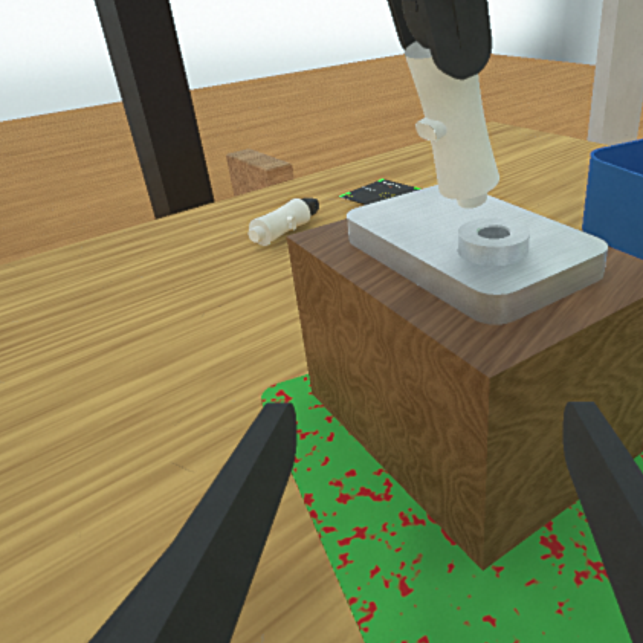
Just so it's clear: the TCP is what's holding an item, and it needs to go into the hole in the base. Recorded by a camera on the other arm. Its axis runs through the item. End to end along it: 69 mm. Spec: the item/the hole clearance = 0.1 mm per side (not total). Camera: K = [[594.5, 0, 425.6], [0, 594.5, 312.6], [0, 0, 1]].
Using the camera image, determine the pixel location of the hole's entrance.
(493, 231)

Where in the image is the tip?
(472, 200)

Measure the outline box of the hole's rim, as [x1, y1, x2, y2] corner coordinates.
[477, 225, 509, 238]

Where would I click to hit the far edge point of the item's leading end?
(472, 193)

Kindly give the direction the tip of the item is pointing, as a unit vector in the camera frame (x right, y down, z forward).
[0.23, 0.74, 0.64]

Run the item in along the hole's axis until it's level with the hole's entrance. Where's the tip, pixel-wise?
(472, 222)

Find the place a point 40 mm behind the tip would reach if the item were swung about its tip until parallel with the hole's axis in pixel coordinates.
(474, 70)

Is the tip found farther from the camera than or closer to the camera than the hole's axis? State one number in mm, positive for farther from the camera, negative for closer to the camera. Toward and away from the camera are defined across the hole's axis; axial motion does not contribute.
+7.7

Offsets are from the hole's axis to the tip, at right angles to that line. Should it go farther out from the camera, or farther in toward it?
Farther in toward the camera, 7.7 mm.

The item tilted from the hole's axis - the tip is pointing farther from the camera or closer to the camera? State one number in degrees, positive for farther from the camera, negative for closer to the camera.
+10

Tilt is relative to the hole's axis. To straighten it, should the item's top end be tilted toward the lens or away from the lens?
Away from the lens, 10 degrees.

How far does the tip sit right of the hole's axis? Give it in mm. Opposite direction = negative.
-7.1

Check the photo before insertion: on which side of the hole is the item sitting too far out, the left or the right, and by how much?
The left, 7.1 mm

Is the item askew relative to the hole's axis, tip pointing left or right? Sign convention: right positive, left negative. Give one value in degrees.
+11
